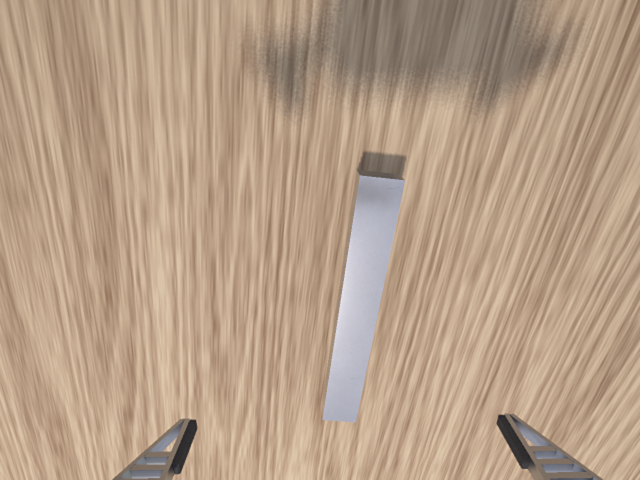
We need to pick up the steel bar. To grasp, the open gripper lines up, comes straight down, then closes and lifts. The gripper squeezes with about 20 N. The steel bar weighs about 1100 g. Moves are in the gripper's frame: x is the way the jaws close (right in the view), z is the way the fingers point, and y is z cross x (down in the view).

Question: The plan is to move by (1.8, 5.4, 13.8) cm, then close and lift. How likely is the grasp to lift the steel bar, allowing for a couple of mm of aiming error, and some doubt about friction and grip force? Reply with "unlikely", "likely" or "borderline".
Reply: borderline

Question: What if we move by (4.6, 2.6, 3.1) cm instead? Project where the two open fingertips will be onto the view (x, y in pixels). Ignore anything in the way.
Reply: (327, 404) and (554, 400)

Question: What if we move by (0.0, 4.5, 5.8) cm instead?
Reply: (244, 390) and (431, 388)

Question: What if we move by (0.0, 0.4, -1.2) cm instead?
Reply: (186, 464) and (512, 459)
